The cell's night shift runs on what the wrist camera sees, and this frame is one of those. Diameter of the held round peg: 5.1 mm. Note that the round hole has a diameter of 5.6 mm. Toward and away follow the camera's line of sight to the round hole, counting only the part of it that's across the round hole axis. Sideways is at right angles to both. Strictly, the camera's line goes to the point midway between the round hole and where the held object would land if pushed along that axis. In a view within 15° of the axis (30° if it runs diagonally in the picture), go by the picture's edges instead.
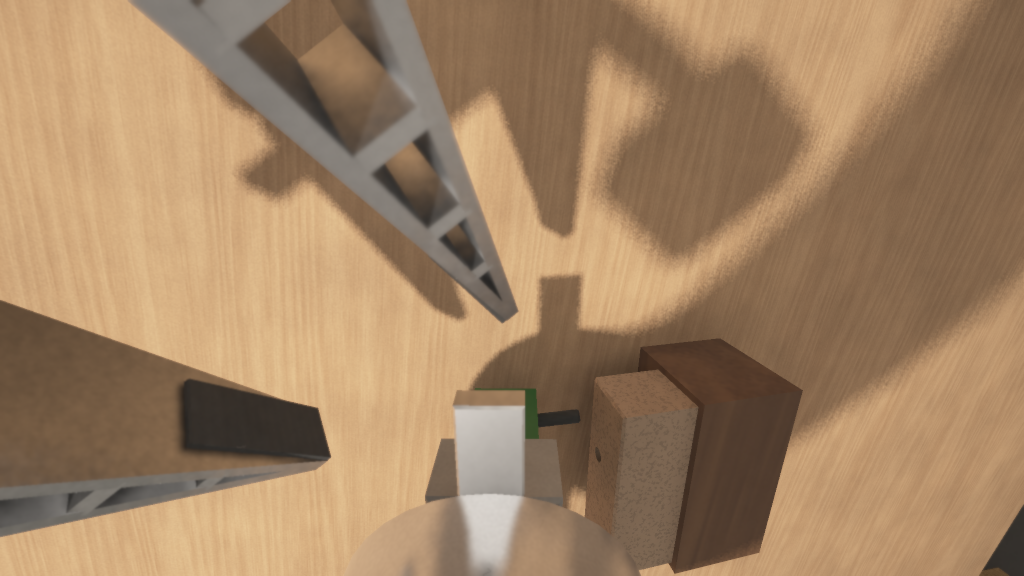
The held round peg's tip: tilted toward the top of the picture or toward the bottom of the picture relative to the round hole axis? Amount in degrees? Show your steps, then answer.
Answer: Tip at (579, 415)
10 mm back along its center line: (553, 418)
If it were straight, that would be at (554, 419)
The difference has a component of 1.2 px toward the top of the picture
At about 2.8 px/mm, that's 1.2 / 2.8 = 0.4 mm
Its rear end leans asin(0.4 / 10) = 2° that way, so its tip points toward the bottom of the picture
Answer: down, 2 deg
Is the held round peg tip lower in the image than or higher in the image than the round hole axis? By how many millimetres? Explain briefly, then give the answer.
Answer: Tip at (579, 415), round hole at (597, 454)
Gap along the axis ≈ 7.7 mm
Pushed straight in, it lands at (598, 412)
Its miss has a component of 41.1 px toward the top of the picture
Scale that way ≈ 2.78 px/mm
Offset = 41.1 / 2.78 = 14.8 mm
Answer: higher, 14.8 mm
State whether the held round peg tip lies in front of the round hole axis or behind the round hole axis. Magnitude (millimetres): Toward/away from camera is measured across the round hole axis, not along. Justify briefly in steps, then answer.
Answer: Tip at (579, 415), round hole at (597, 454)
Gap along the axis ≈ 7.7 mm
Pushed straight in, it lands at (598, 412)
Its miss has a component of 9.0 px toward the viewer
Scale that way ≈ 0.91 px/mm
Offset = 9.0 / 0.91 = 9.9 mm
Answer: in front, 9.9 mm
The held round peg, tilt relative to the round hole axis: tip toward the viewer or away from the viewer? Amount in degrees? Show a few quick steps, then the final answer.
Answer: If it were straight, the held round peg would be seen about 72° from end-on
It's seen about 89° from end-on
Its rear end leans 89 - 72 = 17° away from the viewer, so its tip points toward the viewer
Answer: toward, 17 deg
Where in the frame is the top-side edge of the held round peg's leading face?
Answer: (578, 410)
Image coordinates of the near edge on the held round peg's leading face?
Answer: (579, 415)
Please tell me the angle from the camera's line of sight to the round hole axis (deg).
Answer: 70 deg
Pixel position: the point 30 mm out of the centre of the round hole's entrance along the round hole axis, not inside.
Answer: (523, 467)
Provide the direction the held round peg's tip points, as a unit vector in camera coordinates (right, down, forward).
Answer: [0.99, -0.14, -0.07]
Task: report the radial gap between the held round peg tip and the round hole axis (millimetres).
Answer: 17.8 mm
